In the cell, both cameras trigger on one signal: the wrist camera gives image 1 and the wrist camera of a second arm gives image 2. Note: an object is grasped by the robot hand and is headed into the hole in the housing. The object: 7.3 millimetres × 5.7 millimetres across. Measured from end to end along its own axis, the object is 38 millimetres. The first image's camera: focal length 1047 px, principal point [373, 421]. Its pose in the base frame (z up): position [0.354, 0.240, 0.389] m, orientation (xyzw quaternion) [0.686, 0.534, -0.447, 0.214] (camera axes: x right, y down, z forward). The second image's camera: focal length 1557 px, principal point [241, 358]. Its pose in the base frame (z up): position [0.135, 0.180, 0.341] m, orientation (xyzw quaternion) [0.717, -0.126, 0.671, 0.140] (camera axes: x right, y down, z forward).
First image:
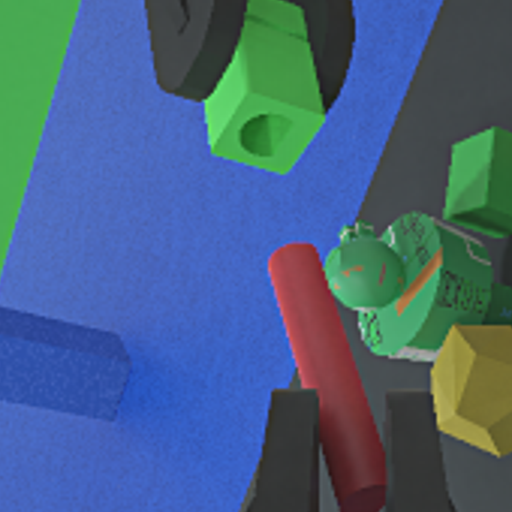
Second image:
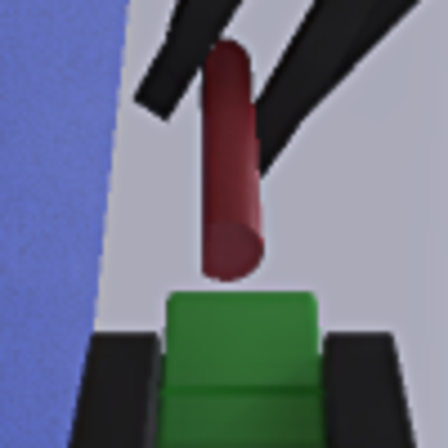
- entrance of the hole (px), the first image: [267, 135]
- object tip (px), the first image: [294, 261]
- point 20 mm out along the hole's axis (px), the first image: [287, 246]
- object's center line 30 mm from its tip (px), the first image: [351, 443]
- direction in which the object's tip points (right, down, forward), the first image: [-0.27, -0.80, 0.54]
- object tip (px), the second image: [226, 251]
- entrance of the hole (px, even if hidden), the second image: [241, 354]
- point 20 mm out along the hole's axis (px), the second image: [241, 247]
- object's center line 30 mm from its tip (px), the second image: [221, 100]
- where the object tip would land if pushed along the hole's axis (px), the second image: [224, 366]
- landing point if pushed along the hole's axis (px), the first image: [273, 143]
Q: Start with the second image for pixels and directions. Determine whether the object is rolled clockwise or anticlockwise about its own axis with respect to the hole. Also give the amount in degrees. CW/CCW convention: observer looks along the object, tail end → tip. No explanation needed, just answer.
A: anticlockwise, 7°
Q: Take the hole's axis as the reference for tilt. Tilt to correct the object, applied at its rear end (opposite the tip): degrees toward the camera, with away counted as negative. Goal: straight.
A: -7°
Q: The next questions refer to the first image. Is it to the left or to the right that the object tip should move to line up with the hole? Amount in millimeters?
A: left, 0.6 mm
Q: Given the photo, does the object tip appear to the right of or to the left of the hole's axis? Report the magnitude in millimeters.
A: right, 0.6 mm
